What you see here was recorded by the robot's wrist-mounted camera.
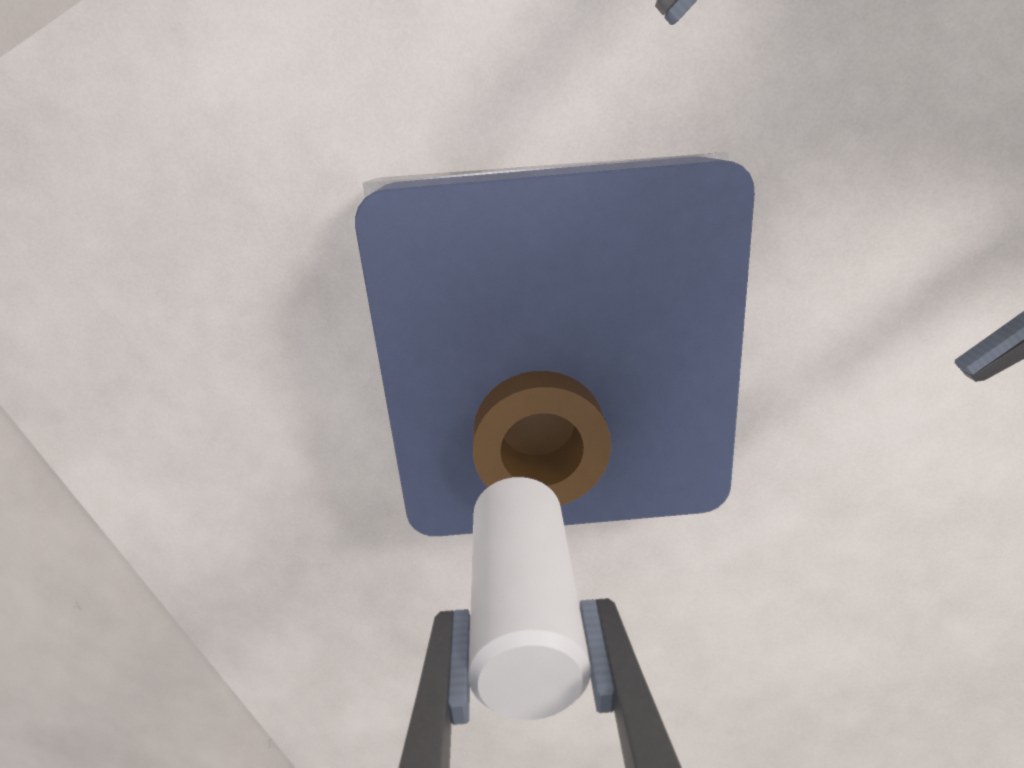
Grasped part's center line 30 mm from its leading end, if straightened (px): (526, 628)
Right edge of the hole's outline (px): (583, 445)
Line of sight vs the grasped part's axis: 36°
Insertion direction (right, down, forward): [-0.04, -0.40, 0.92]
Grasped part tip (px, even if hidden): (517, 510)
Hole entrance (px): (542, 450)

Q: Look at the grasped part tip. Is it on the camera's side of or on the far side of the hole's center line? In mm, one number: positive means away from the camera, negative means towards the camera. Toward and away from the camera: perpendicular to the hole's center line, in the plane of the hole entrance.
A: -6.4
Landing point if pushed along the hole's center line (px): (510, 431)
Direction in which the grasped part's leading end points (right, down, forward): [-0.04, -0.40, 0.91]
